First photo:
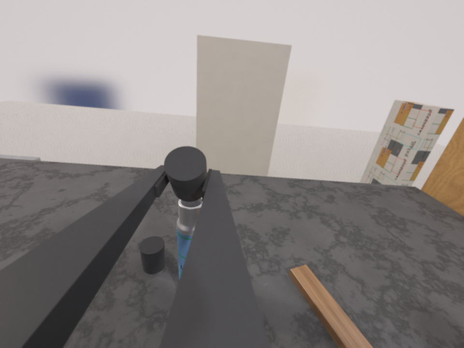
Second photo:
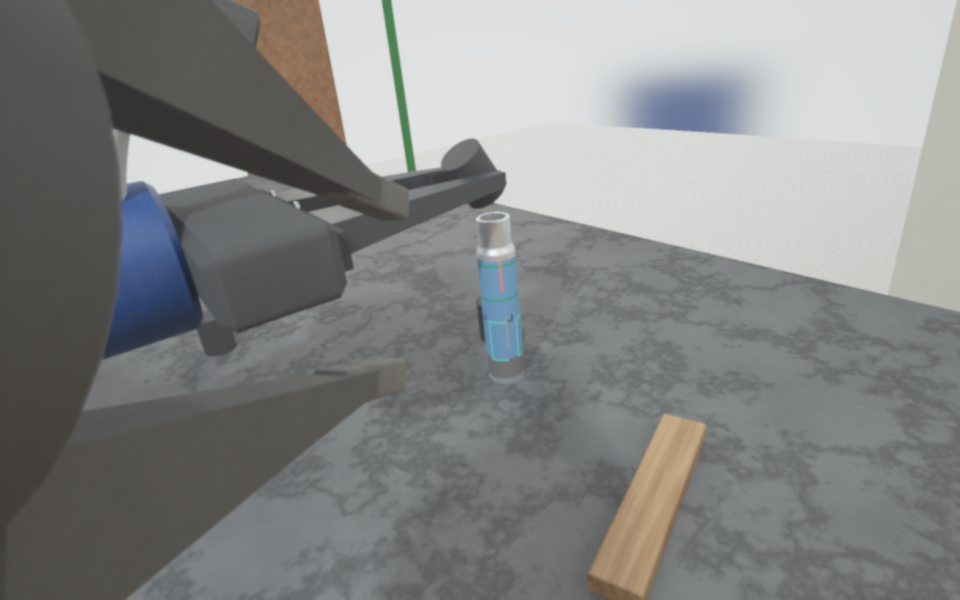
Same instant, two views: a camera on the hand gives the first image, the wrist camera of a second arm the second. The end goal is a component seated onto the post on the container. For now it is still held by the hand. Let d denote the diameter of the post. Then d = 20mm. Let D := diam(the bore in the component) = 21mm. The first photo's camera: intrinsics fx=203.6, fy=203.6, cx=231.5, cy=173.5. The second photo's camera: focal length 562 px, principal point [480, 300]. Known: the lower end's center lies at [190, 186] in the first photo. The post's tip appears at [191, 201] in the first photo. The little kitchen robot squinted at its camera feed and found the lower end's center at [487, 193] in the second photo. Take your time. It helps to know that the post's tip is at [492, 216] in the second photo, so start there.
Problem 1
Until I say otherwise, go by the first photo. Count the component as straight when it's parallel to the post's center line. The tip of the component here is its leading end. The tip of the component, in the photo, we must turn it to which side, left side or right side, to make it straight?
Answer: left
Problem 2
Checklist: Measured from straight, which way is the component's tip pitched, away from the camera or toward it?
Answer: The tip is pitched 32° away from the camera.
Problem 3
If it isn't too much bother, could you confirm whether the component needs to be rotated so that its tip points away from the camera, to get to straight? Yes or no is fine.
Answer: No
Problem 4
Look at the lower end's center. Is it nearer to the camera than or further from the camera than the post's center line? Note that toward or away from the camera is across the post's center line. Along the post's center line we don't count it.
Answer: nearer
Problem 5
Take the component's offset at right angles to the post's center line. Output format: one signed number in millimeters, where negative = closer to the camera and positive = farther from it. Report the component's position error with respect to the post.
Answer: -2.2
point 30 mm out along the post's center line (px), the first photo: [191, 165]
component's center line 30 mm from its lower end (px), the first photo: [185, 163]
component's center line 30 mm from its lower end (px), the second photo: [460, 154]
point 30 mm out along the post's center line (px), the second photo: [488, 166]
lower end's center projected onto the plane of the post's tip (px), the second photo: [489, 217]
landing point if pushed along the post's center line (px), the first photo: [190, 202]
